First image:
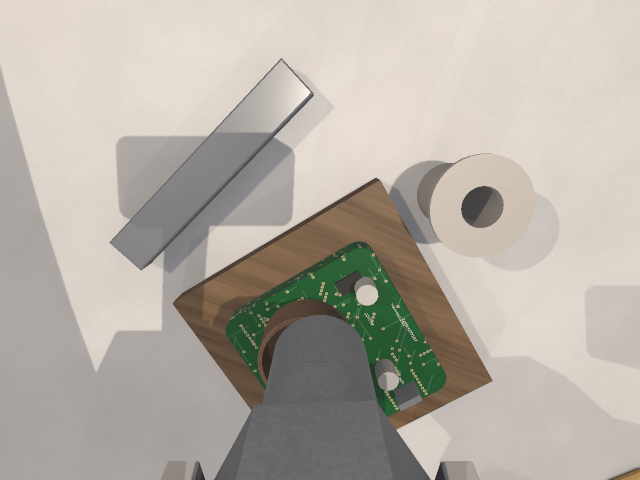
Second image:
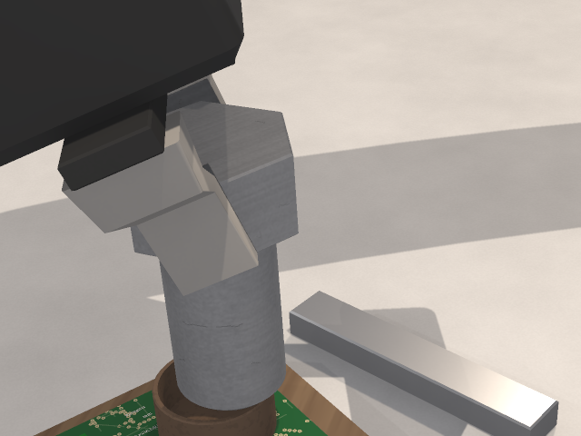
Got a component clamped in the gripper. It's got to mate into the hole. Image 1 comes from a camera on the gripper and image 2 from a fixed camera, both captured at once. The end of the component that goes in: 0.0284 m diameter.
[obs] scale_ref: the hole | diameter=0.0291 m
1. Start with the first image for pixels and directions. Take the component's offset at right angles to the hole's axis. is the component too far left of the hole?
no
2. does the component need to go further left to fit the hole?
yes
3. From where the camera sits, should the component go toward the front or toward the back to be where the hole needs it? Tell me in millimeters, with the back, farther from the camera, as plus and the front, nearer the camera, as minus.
+6 mm
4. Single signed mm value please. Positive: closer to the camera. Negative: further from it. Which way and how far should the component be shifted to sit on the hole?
-6
